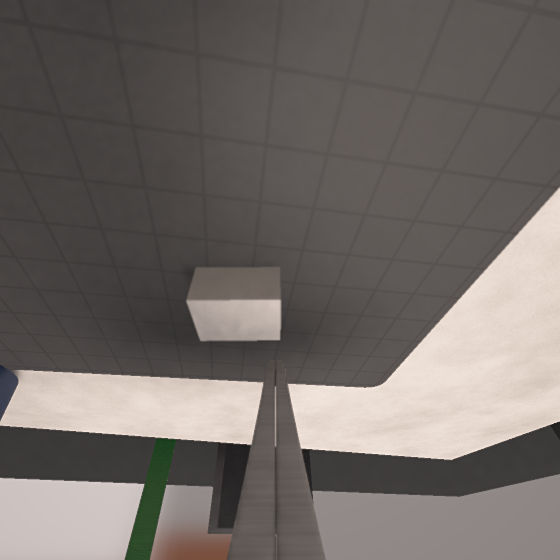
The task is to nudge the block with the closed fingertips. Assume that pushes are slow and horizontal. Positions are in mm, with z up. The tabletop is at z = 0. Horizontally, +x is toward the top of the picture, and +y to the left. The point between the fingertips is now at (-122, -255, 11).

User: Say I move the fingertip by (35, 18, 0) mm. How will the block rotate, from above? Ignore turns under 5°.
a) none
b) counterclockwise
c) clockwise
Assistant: c
